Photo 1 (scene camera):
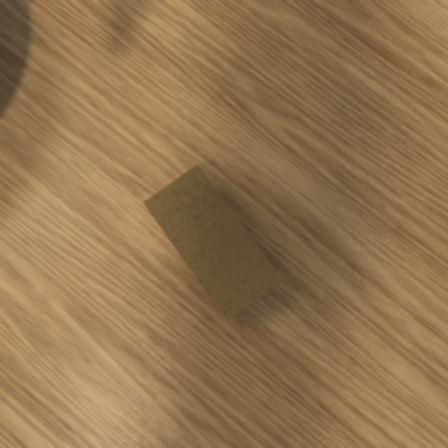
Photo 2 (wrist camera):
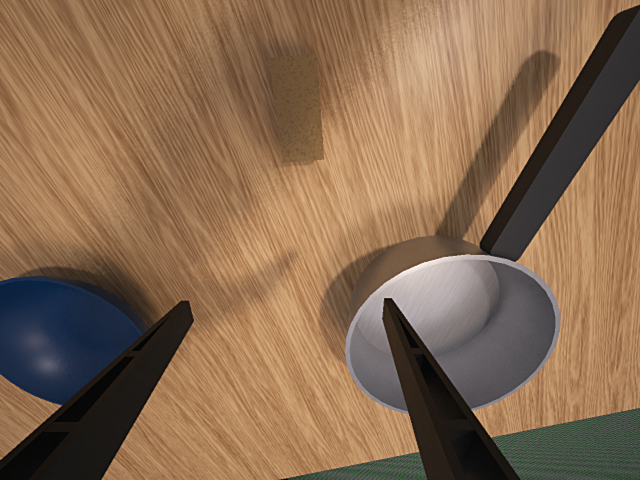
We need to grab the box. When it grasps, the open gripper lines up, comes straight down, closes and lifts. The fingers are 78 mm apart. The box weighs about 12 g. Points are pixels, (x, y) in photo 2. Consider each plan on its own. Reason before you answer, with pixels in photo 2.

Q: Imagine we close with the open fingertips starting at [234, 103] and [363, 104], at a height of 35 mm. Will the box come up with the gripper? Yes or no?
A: Way in: clear.
Between the pads: nothing. They close 6 mm short of it.
Answer: No

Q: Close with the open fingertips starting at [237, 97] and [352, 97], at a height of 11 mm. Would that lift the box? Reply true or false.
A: Way in: clear.
The fingers overlap it by 18 mm from their tips.
Width at the pads: 28 mm
Once gripped, the pads press on it about 5° from head-on.
Weight: about 12 g
Center of mass: [300, 112], 10 mm horizontally from the middle of where it's gripped
The pads can hold that.
Answer: true

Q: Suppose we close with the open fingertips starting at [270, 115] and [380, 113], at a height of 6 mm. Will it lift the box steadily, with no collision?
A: Way in: clear.
The fingers overlap it by 23 mm from their tips.
Width at the pads: 27 mm
Once gripped, the pads press on it head-on.
Weight: about 12 g
Center of mass: [300, 112], 1 mm horizontally from the middle of where it's gripped
The pads can hold that.
Answer: Yes.

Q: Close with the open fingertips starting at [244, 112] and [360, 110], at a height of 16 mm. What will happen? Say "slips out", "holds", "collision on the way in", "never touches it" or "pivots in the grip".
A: Way in: clear.
The fingers overlap it by 13 mm from their tips.
Width at the pads: 28 mm
Once gripped, the pads press on it head-on.
Weight: about 12 g
Center of mass: [300, 112], 1 mm horizontally from the middle of where it's gripped
The pads can hold that.
Answer: holds

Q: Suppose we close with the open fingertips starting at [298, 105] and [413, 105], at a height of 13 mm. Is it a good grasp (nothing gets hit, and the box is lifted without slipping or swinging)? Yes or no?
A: Way in: a finger hits the box at [296, 94].
Answer: No

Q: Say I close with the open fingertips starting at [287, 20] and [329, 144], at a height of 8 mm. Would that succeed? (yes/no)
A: Way in: a finger hits the box at [323, 149].
Answer: no

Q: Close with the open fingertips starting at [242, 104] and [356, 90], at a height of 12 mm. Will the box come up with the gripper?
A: Way in: clear.
The fingers overlap it by 17 mm from their tips.
Width at the pads: 28 mm
Once gripped, the pads press on it head-on.
Weight: about 12 g
Center of mass: [300, 112], 9 mm horizontally from the middle of where it's gripped
The pads can hold that.
Answer: Yes

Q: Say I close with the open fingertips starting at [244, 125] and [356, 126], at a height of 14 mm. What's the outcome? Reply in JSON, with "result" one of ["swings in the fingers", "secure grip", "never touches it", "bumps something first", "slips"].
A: Way in: clear.
The fingers overlap it by 15 mm from their tips.
Width at the pads: 28 mm
Once gripped, the pads press on it head-on.
Weight: about 12 g
Center of mass: [300, 112], 8 mm horizontally from the middle of where it's gripped
The pads can hold that.
Answer: {"result": "secure grip"}
